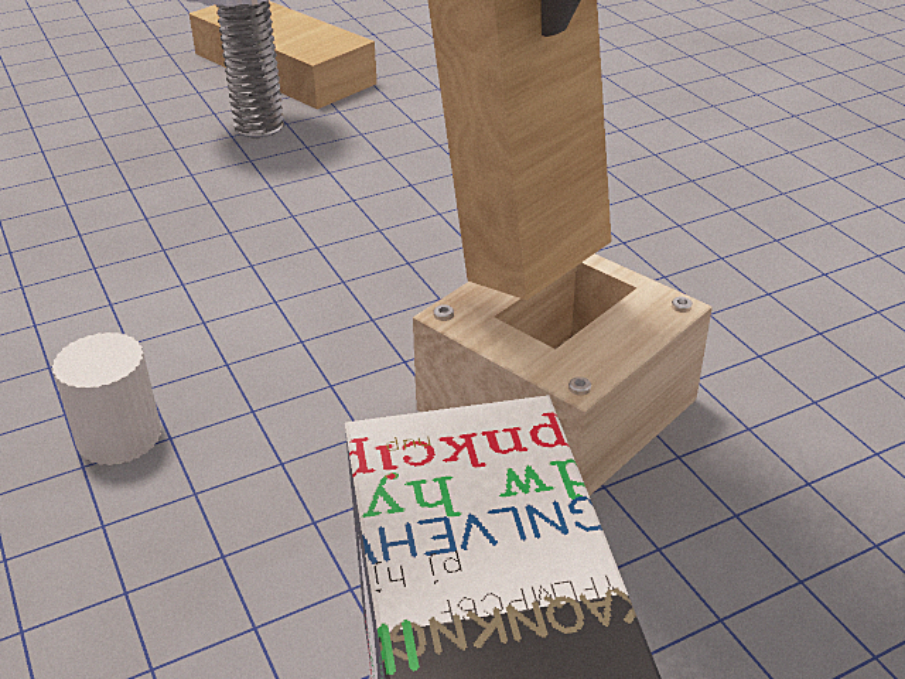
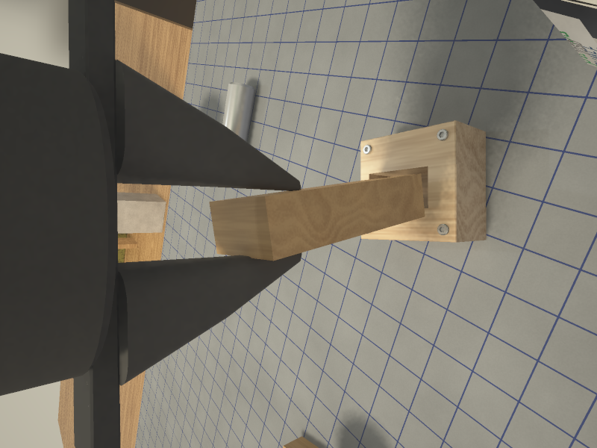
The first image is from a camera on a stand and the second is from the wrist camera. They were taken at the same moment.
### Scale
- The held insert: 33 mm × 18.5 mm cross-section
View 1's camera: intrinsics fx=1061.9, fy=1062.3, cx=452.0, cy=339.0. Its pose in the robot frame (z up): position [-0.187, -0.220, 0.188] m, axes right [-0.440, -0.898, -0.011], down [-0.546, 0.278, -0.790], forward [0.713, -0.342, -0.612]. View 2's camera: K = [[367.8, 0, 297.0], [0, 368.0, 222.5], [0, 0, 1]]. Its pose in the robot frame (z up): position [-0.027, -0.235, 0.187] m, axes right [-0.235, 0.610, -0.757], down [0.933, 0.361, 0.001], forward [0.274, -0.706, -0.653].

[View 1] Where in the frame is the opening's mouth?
[566, 302]
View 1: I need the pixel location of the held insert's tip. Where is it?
[540, 261]
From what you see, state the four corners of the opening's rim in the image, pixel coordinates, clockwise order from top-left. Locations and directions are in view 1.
[493, 316], [576, 260], [637, 287], [555, 349]
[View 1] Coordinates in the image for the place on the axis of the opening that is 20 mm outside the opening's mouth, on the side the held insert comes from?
[571, 234]
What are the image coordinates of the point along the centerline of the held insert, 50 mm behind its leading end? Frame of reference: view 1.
[520, 59]
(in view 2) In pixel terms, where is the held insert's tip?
[390, 197]
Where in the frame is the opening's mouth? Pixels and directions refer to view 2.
[396, 189]
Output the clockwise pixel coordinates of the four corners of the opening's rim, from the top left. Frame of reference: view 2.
[369, 173], [427, 166], [428, 208], [369, 210]
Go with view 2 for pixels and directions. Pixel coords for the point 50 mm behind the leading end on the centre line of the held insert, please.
[312, 213]
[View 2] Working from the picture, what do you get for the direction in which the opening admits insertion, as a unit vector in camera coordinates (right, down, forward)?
[0.76, 0.00, 0.65]
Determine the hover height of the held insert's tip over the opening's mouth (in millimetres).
13.1 mm
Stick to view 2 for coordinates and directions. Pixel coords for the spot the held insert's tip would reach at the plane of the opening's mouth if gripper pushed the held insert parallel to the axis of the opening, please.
[406, 198]
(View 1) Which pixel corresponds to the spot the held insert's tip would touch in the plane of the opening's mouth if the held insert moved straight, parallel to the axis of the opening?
[538, 304]
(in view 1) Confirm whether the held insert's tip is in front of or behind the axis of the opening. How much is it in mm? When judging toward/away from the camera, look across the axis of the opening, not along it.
in front, 1.7 mm
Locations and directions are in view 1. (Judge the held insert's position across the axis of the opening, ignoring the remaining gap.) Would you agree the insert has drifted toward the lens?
Yes
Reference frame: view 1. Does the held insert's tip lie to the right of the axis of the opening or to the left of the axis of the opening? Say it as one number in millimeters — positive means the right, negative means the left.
-7.0
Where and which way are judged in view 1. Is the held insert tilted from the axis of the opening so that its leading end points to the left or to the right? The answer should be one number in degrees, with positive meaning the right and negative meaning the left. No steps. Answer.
7.5
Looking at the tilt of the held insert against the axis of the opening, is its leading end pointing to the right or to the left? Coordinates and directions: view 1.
right
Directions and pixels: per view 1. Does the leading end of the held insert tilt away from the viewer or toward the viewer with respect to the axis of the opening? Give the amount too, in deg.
toward, 5.5 deg
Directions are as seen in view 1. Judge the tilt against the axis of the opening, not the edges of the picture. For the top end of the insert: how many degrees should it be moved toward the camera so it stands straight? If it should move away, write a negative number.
+5.5°
